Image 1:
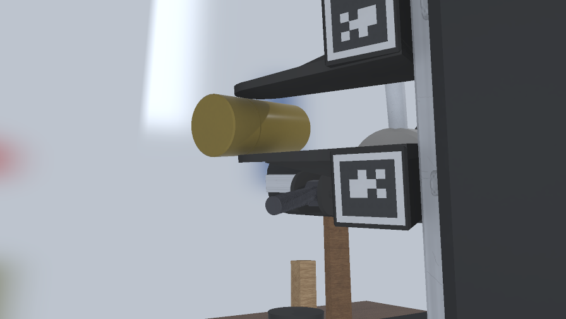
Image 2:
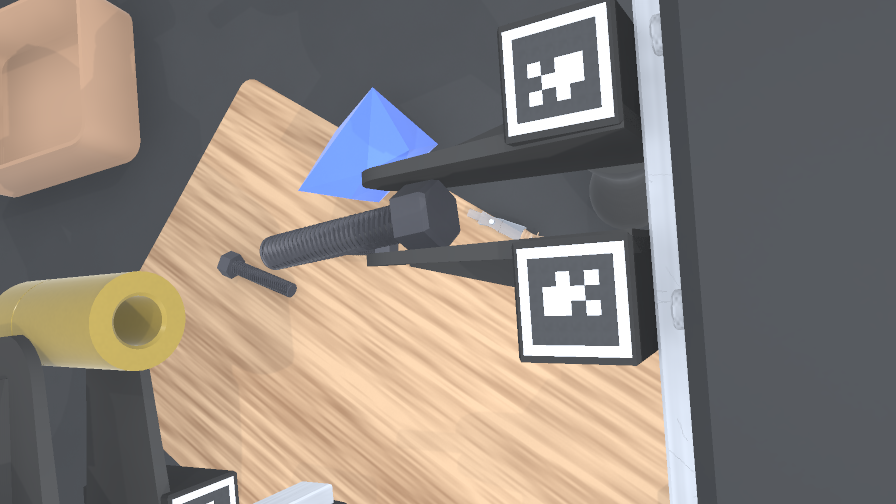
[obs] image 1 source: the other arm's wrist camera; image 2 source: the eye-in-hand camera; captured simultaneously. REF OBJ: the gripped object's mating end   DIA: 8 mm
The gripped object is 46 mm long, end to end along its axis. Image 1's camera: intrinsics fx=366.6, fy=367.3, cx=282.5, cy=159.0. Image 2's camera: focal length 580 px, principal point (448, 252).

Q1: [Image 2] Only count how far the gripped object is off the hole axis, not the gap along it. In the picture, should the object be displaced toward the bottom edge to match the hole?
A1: Yes
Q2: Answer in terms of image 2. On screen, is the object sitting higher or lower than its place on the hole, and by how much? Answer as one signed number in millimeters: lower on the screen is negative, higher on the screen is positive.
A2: +11.9 mm
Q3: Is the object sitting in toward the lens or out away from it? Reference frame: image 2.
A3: out
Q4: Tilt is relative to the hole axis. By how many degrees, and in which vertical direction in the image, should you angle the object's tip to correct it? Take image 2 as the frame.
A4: 5° up
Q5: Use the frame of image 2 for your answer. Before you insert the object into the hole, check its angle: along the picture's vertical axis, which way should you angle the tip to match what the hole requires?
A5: Up
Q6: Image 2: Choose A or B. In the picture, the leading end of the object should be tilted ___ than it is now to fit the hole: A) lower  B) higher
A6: B
